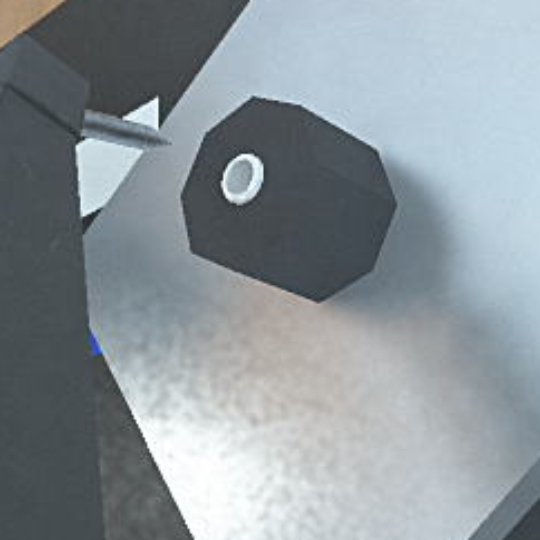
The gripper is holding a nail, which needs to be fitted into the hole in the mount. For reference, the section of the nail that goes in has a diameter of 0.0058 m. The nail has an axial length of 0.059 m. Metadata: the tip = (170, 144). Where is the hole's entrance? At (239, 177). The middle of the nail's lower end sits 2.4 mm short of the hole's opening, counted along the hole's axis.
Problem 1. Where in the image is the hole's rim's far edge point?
(228, 171)
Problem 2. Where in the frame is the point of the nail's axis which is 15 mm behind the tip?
(129, 133)
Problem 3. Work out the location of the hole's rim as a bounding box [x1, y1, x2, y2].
[225, 159, 253, 194]
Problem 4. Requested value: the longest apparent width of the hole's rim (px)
38 px
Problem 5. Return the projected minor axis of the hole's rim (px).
25 px
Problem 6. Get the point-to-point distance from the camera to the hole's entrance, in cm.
20.2 cm
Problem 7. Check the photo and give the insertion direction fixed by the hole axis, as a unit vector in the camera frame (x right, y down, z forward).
[0.69, 0.35, 0.63]
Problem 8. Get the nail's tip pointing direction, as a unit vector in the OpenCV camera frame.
[0.56, 0.17, 0.81]
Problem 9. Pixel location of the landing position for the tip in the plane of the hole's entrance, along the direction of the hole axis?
(177, 147)
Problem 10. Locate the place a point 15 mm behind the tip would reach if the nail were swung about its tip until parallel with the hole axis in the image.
(122, 121)
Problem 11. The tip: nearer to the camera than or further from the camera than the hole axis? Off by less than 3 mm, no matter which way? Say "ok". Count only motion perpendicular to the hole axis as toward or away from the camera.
further
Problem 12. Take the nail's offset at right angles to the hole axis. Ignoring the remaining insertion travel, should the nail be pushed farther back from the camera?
No.
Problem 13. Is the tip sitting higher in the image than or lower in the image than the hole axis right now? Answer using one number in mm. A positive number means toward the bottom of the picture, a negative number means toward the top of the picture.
-0.1
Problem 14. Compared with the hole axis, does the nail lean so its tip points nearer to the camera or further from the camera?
further
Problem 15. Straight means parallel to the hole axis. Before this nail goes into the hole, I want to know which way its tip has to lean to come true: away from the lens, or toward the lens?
Toward the lens
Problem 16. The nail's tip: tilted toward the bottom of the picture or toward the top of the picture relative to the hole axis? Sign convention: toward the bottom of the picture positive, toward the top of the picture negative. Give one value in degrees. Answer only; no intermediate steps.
-7
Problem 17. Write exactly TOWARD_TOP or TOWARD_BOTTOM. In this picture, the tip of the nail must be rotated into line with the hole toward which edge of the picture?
TOWARD_BOTTOM
